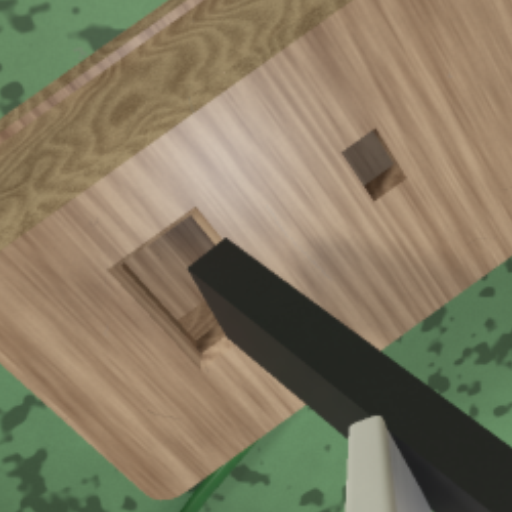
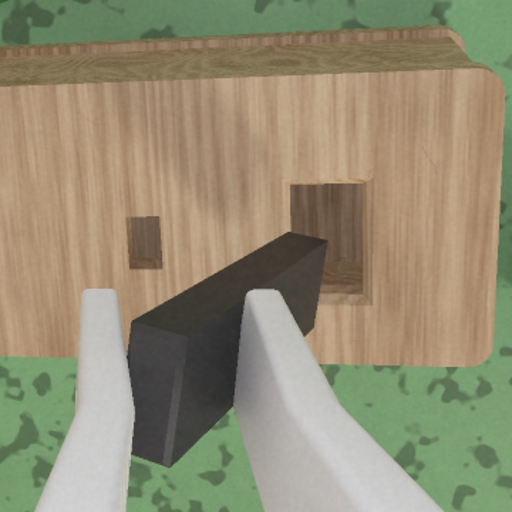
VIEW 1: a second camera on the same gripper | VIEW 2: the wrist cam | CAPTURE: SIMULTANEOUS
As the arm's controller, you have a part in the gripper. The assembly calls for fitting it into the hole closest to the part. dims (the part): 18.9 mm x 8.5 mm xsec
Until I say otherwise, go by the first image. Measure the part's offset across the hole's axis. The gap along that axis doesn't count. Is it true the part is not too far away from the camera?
Yes
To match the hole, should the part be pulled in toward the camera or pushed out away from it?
Pushed out
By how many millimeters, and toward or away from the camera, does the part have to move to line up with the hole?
5.2 mm away from the camera.
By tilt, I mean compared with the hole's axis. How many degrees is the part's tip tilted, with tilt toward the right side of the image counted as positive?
-18°
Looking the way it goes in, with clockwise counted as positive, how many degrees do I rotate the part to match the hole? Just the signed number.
-8
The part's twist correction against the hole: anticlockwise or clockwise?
The twist correction is anticlockwise.
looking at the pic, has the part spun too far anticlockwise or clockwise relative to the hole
clockwise
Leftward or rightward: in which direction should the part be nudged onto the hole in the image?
Leftward
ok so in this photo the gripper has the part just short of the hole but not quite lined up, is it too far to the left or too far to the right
too far to the right
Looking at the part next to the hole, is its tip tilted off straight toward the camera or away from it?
Its tip is tilted off toward the camera.
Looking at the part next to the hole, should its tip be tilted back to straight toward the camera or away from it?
Its tip should be tilted back away from the camera.
